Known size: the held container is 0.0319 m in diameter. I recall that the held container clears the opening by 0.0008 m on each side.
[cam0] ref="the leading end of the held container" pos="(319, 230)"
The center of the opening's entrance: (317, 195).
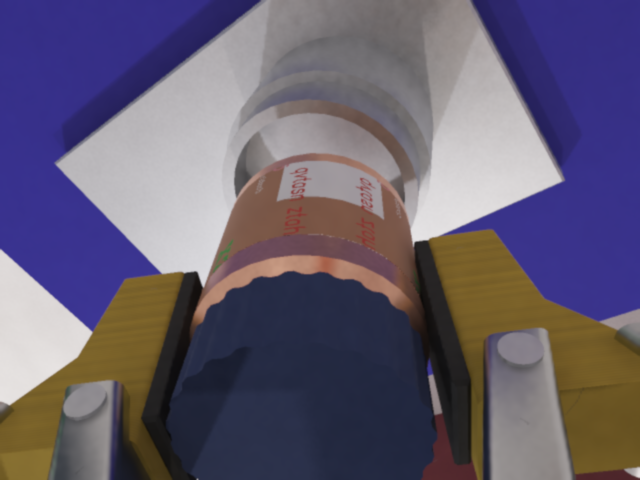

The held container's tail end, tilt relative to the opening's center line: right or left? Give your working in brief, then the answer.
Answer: Leading end at (319, 230)
30 mm back along its center line: (309, 344)
If it were straight, that would be at (280, 351)
The difference has a component of 24.9 px right
At about 7.29 px/mm, that's 24.9 / 7.29 = 3.4 mm
Its tail end leans asin(3.4 / 30) = 7° that way, so its leading end points left
Answer: right
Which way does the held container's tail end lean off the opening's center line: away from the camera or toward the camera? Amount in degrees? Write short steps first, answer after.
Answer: If it were straight, the held container would be seen about 36° from end-on
It's seen about 31° from end-on
Its tail end leans 36 - 31 = 5° toward the camera, so its leading end points away from the camera
Answer: toward, 5 degrees
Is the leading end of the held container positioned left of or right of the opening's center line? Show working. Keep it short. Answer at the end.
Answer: Leading end at (319, 230), opening at (317, 195)
Gap along the axis ≈ 9.9 mm
Pushed straight in, it lands at (328, 202)
Its miss has a component of 13.0 px right
Scale that way ≈ 5.17 px/mm
Offset = 13.0 / 5.17 = 2.5 mm
Answer: right
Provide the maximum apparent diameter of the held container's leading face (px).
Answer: 154 px
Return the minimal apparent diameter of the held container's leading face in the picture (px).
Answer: 132 px
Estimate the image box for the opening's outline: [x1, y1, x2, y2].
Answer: [234, 113, 404, 264]
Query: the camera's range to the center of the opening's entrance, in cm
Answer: 11.0 cm
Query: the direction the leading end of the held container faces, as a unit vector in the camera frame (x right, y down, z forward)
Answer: [0.05, -0.54, 0.84]
